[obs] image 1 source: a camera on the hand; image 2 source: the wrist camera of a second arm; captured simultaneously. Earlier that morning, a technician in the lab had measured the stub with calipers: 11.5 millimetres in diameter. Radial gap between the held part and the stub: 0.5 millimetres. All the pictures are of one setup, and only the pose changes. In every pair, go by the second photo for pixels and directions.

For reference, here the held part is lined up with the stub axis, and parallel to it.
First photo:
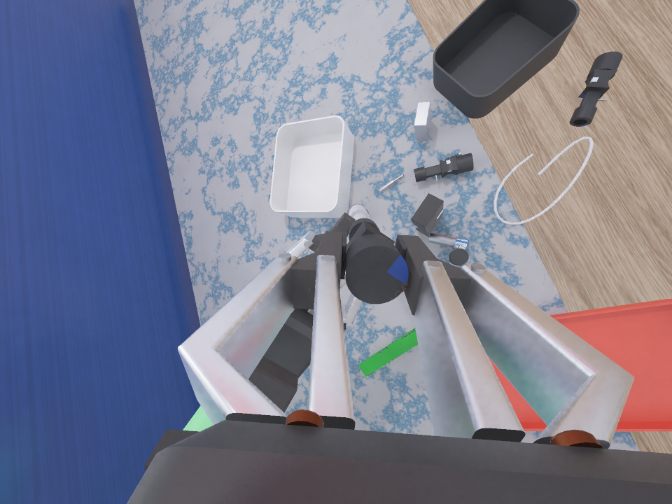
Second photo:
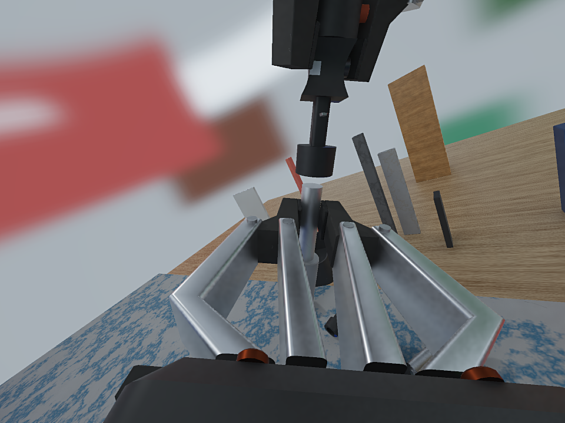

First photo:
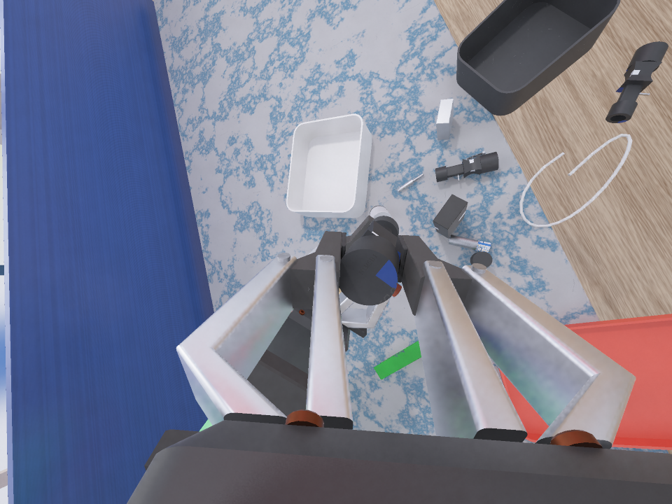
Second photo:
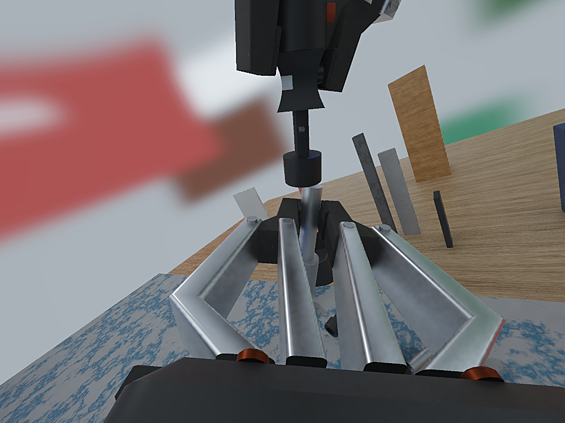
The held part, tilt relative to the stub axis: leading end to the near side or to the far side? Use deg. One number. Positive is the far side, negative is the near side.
+8.4
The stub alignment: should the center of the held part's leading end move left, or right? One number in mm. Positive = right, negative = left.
+5.3
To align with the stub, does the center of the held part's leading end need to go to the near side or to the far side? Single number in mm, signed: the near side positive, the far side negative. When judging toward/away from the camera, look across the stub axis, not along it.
0.0
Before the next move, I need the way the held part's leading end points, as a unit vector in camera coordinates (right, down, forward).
[0.09, 0.87, 0.49]

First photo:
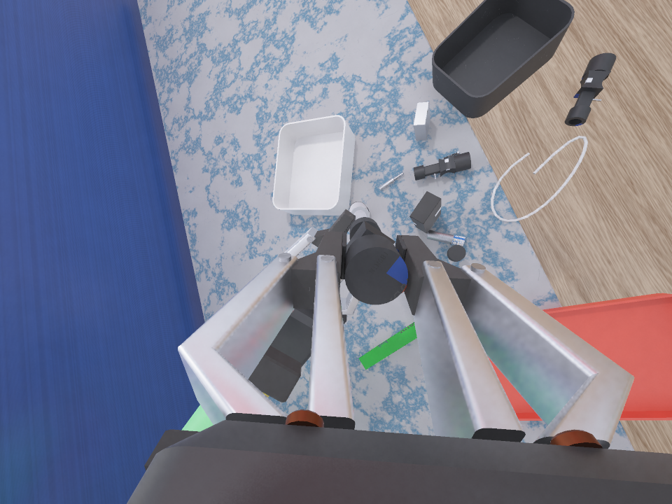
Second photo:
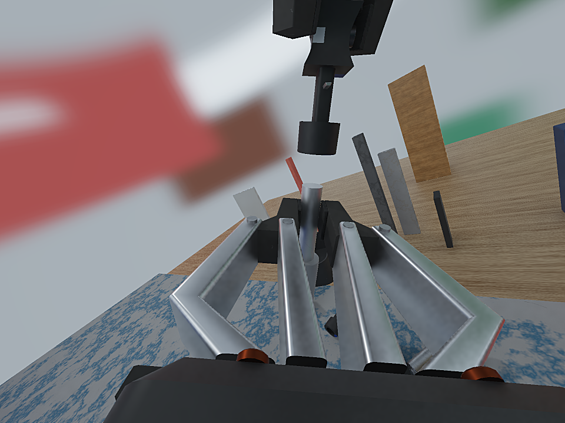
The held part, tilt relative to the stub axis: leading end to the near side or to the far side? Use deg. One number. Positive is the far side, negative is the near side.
+0.5
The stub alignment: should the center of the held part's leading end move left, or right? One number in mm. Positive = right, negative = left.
-0.2
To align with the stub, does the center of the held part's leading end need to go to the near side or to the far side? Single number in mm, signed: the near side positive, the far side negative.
-0.1
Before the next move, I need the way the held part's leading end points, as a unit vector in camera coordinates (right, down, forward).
[-0.05, 0.92, 0.39]

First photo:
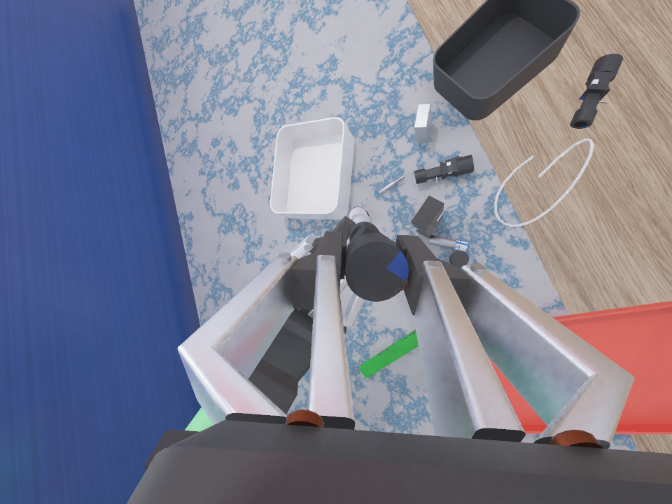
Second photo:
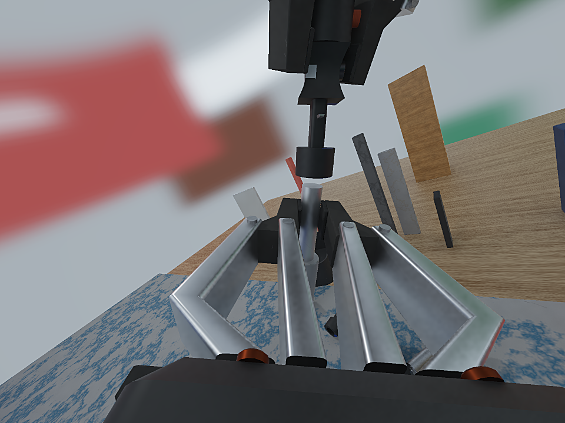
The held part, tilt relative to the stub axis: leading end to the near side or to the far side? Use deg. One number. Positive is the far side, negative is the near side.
-1.9
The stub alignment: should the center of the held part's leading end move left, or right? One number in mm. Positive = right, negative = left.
-0.1
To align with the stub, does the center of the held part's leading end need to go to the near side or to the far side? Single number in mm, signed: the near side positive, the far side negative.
+0.3
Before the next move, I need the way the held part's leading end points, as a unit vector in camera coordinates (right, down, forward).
[-0.02, 0.94, 0.34]

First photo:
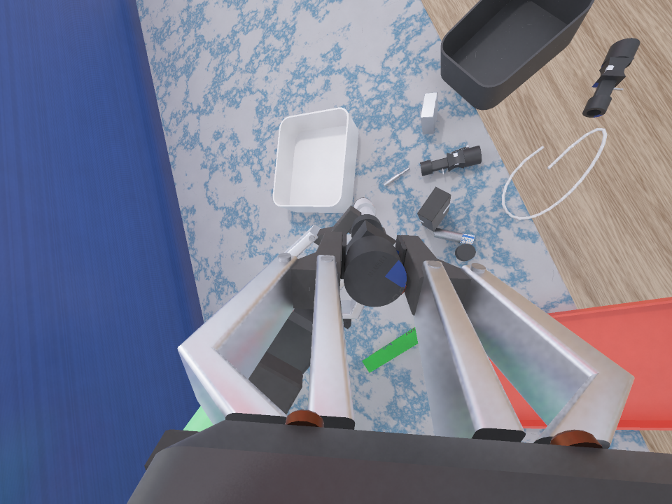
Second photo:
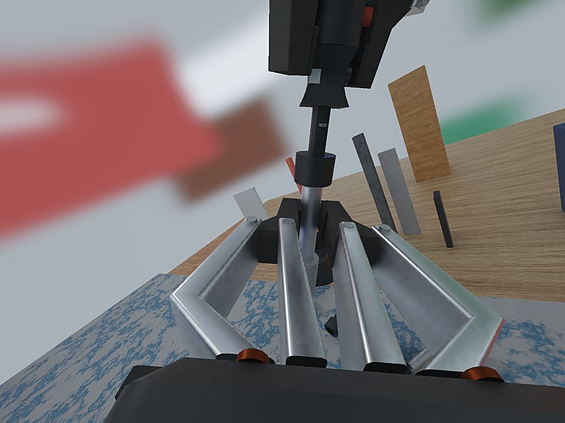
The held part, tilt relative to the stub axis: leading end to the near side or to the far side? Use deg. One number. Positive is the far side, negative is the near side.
+2.9
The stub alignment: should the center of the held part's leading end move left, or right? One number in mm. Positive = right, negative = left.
+0.2
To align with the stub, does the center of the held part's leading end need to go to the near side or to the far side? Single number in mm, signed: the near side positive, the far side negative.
-3.6
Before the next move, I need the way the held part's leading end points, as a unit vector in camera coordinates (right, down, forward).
[-0.05, 0.90, 0.42]
